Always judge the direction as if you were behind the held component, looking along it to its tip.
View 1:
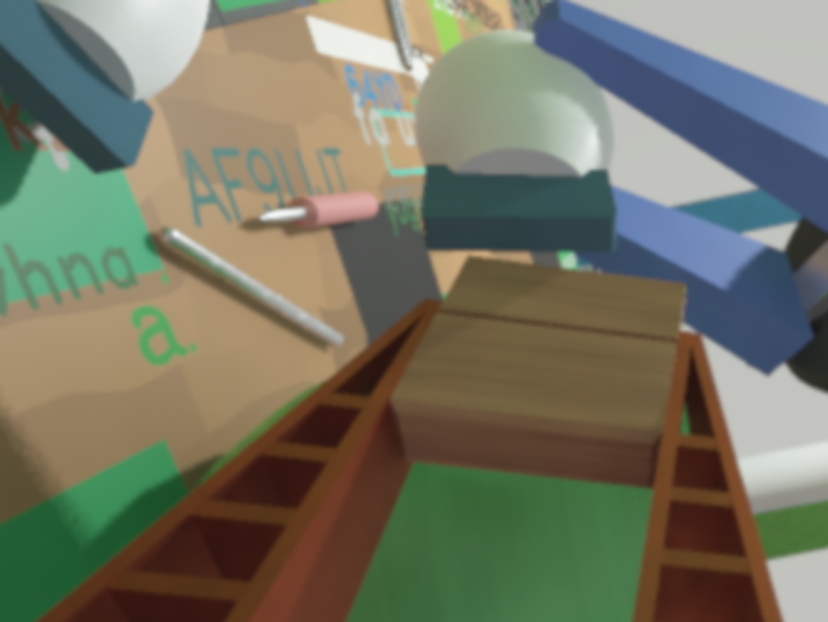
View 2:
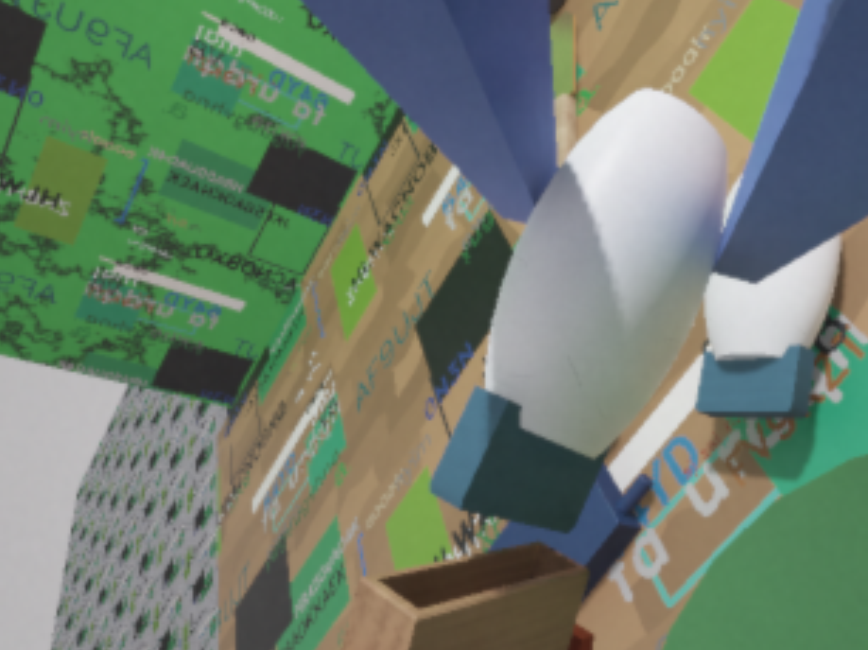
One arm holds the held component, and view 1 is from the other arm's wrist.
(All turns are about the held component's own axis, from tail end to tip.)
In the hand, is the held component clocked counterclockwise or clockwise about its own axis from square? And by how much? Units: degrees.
clockwise, 29 degrees
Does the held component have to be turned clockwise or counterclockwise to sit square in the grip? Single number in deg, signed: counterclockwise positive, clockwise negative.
+29
